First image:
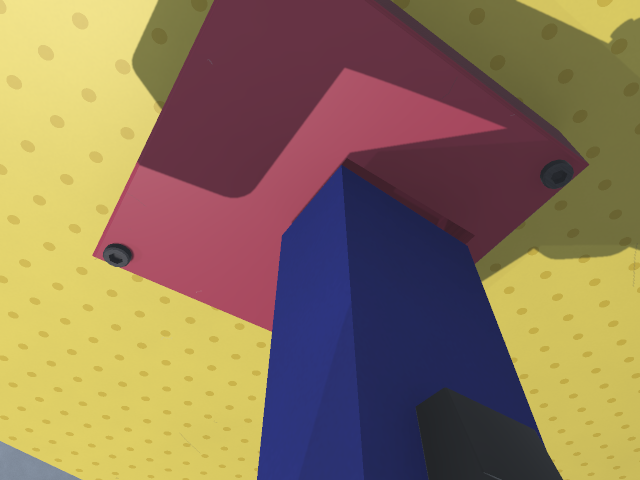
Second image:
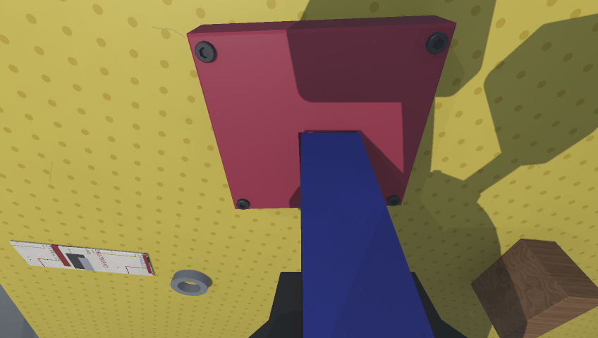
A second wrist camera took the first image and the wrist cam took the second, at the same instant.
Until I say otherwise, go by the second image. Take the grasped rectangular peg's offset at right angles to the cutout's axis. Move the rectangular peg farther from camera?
Yes
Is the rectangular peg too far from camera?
No
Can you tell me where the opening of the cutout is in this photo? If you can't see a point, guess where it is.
(326, 168)
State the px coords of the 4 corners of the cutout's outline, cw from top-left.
(298, 132), (356, 130), (348, 197), (301, 198)
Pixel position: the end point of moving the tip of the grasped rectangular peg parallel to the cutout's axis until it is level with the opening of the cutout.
(326, 163)
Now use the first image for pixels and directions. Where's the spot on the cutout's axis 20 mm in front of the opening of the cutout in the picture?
(392, 289)
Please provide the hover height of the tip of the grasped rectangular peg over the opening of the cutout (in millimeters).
4.8 mm
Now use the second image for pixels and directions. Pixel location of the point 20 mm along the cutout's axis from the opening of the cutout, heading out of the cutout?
(330, 198)
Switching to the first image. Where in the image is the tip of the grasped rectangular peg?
(375, 240)
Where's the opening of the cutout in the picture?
(382, 233)
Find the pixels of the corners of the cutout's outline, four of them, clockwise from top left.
(346, 157), (475, 235), (411, 294), (289, 231)
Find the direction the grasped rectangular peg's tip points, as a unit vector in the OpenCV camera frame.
[0.00, -0.62, 0.78]
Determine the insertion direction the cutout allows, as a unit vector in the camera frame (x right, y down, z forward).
[0.00, -0.62, 0.78]
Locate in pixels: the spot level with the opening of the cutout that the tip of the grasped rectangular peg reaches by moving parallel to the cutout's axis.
(373, 228)
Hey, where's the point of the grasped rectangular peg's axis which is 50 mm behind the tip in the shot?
(404, 438)
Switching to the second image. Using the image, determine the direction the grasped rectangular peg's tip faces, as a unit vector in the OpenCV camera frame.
[0.00, -0.62, 0.78]
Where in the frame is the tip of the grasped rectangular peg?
(327, 170)
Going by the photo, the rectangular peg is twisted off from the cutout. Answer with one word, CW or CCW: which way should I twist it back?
CCW
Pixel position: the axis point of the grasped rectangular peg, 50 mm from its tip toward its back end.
(341, 276)
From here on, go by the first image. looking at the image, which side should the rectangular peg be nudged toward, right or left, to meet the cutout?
right
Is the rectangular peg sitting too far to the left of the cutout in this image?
Yes
